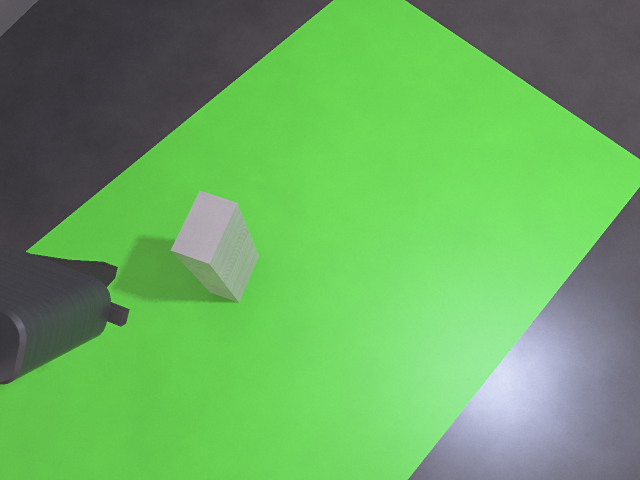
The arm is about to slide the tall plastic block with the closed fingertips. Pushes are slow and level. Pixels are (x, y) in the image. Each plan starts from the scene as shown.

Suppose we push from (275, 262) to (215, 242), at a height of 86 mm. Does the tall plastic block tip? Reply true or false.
true

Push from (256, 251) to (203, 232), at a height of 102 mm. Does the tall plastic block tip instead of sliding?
Yes

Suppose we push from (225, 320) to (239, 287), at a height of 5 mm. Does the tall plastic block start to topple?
No.
